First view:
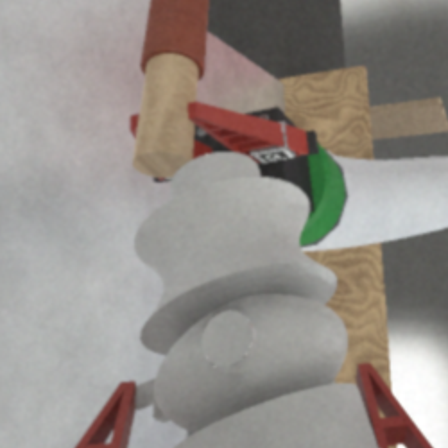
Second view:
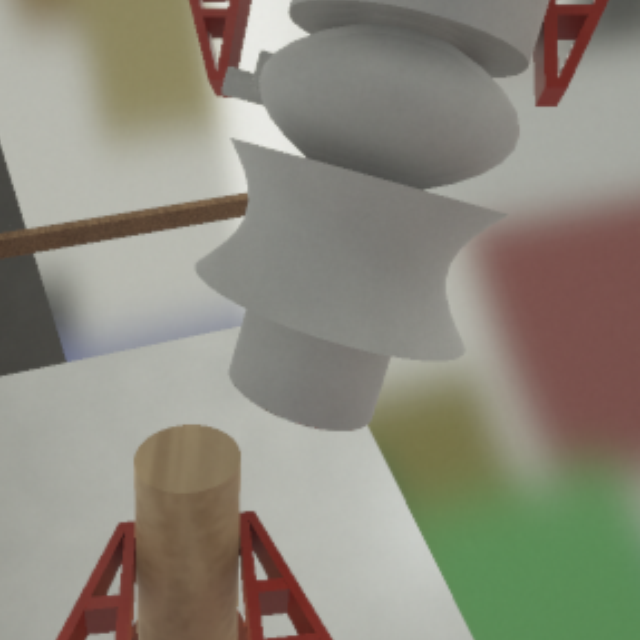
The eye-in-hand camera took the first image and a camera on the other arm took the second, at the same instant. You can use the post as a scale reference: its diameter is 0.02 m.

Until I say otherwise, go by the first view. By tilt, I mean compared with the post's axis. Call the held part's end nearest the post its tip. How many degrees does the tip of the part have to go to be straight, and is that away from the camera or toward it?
11°, toward the camera

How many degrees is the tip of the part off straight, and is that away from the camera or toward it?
11°, away from the camera

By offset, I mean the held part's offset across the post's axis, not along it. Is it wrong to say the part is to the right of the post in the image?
No

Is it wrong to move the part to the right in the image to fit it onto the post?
Yes

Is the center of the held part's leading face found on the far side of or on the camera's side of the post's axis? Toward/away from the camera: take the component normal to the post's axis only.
camera's side

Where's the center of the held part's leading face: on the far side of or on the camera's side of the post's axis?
camera's side

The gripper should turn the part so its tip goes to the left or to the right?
So the tip goes to the right.

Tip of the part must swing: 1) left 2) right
2

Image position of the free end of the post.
(162, 165)

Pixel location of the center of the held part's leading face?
(215, 180)

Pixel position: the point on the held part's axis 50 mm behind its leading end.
(250, 338)

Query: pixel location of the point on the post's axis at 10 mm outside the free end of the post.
(159, 191)

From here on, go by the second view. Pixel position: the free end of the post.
(187, 455)

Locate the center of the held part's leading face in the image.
(299, 391)

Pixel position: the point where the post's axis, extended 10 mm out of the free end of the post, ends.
(187, 407)

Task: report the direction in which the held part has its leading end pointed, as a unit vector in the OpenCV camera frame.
[-0.27, 0.96, 0.09]

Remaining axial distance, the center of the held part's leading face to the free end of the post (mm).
11 mm

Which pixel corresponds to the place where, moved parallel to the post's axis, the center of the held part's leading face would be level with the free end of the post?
(297, 441)

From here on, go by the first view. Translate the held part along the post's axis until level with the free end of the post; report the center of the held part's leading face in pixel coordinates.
(216, 150)
